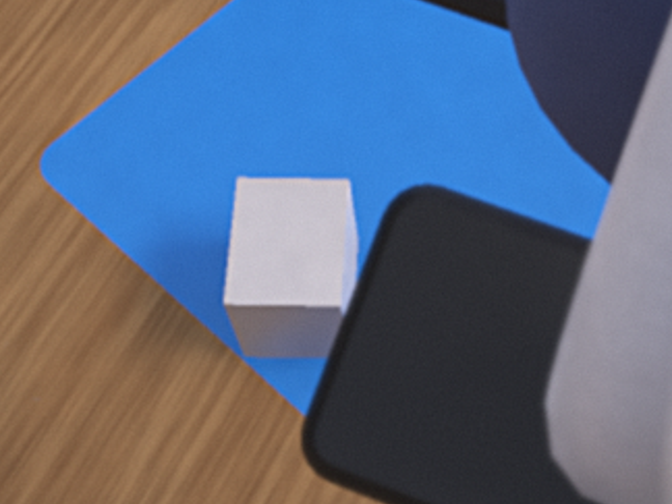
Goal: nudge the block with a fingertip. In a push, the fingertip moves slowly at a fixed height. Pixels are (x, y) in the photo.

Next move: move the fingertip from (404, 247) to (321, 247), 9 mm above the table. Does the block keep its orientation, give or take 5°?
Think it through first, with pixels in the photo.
In the photo, it goes mostly left.
The center of mass is at (295, 270). Projected to the push's height, it's at (299, 286).
The push's line passes above the center of mass.
Pushing left, above the center of mass, turns it counterclockwise.
Answer: No
